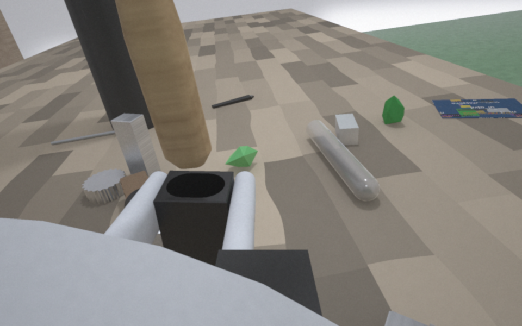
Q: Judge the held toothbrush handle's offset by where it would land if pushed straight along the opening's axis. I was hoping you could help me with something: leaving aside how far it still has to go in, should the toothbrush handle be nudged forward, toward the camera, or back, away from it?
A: back
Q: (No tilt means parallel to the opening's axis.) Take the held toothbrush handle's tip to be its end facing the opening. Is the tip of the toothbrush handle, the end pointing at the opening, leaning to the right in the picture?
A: Yes
